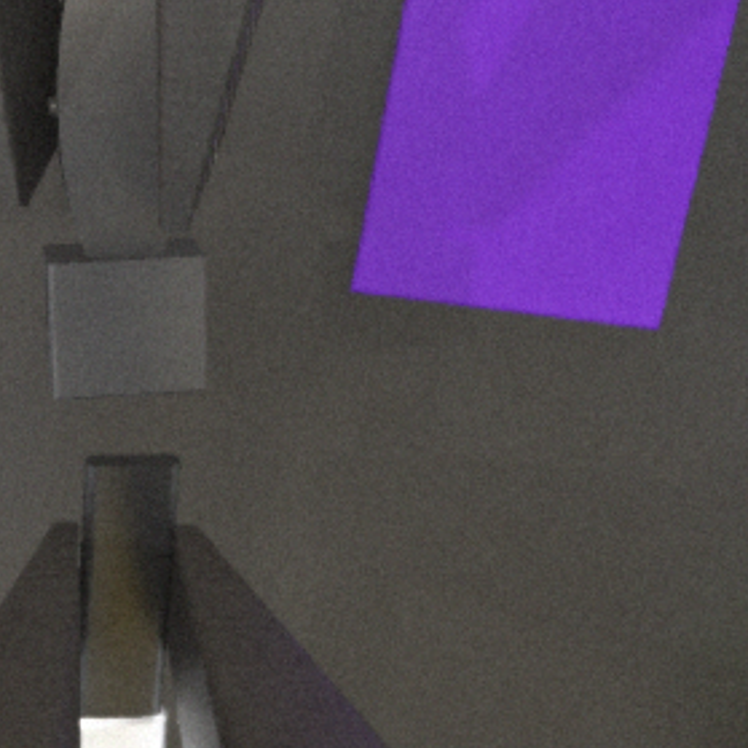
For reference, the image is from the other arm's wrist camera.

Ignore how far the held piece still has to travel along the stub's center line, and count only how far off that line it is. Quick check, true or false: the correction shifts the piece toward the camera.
True
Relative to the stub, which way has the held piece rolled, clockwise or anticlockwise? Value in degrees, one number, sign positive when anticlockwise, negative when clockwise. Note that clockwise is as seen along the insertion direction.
-2
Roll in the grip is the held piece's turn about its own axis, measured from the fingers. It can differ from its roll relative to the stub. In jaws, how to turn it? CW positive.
+21°
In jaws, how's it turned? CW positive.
-21°
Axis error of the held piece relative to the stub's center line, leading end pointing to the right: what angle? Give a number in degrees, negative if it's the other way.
5
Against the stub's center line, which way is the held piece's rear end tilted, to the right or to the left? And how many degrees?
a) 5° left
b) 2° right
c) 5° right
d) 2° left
a
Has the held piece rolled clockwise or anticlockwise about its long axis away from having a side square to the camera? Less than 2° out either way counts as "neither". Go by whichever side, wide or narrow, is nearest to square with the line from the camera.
anticlockwise
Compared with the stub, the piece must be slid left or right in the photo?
Right
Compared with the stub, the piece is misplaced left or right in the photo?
Left
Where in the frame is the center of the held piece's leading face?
[125, 383]
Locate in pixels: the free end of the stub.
[133, 460]
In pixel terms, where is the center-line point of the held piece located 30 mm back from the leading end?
[118, 87]
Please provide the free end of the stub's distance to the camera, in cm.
13.2 cm
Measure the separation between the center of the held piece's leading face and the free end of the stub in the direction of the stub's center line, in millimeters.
7.4 mm
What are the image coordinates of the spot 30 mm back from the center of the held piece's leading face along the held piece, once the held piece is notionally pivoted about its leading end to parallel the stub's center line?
[143, 90]
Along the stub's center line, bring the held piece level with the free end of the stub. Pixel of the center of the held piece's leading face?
[121, 447]
